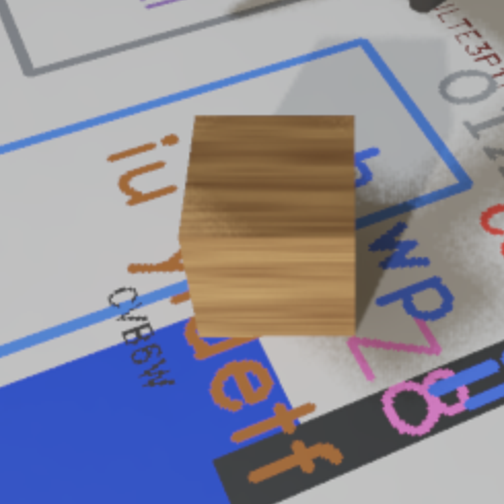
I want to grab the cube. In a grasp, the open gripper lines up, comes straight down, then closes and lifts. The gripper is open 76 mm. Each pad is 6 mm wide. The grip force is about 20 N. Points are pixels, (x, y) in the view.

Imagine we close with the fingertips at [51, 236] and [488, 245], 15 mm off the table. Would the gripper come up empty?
No.
